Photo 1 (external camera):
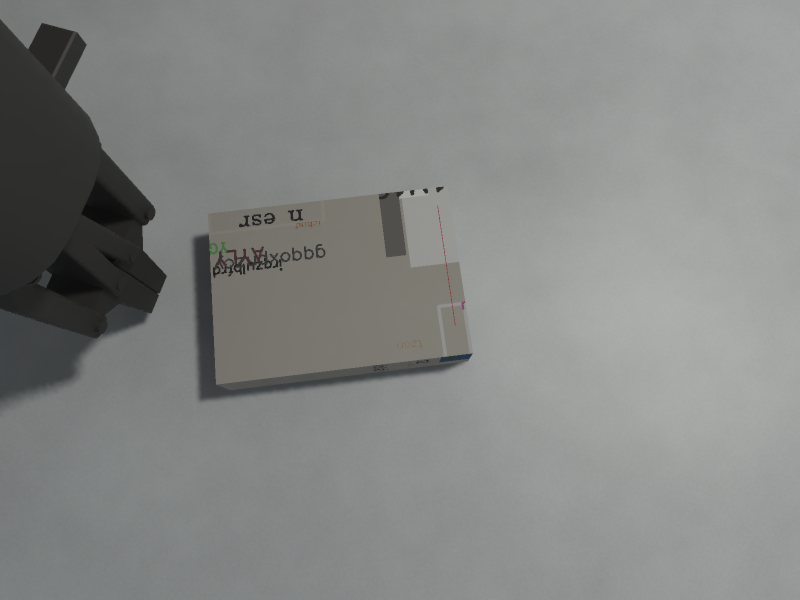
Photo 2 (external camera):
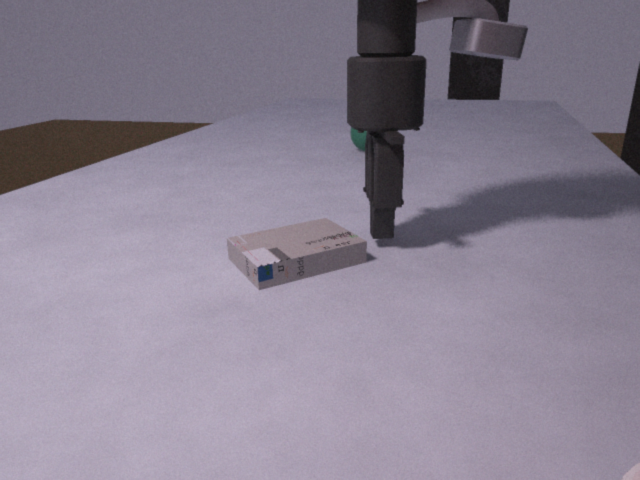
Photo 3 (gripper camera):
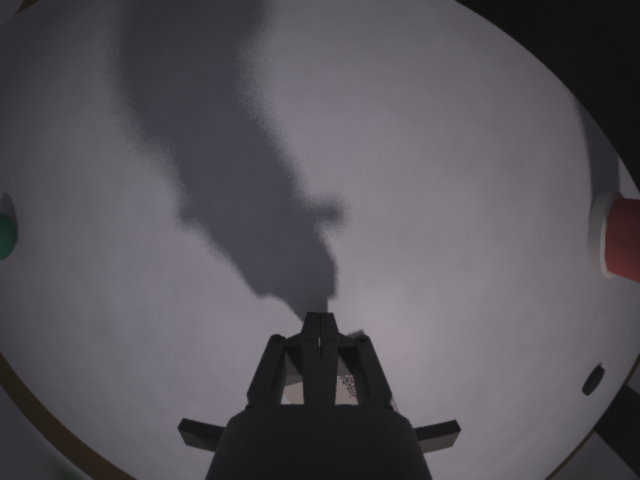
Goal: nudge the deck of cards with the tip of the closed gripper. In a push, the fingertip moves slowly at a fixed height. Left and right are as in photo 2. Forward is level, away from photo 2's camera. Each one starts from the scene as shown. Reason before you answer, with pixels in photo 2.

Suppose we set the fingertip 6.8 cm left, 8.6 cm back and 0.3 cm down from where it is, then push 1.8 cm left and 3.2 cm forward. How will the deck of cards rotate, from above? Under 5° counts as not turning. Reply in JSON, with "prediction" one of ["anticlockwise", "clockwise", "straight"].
Center of mass: [296, 250]
Path: [297, 286] to [275, 267]
Looking along the push, its line passes 2.5 cm left of the center of mass.
Pushing on the left turns it clockwise.
Answer: {"prediction": "clockwise"}

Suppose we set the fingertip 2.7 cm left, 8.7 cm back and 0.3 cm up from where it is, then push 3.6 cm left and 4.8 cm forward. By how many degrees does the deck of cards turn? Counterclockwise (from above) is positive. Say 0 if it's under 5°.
Center of mass: [296, 250]
Path: [357, 278] to [306, 252]
The line of the push goes through the center of mass.
That leaves almost no lever to turn it.
Answer: 0

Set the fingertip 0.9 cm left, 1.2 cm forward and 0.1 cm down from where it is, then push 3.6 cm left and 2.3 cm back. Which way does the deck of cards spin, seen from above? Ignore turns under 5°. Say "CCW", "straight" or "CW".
Center of mass: [296, 250]
Path: [369, 231] to [328, 242]
The line of the push goes through the center of mass.
That leaves almost no lever to turn it.
Answer: straight
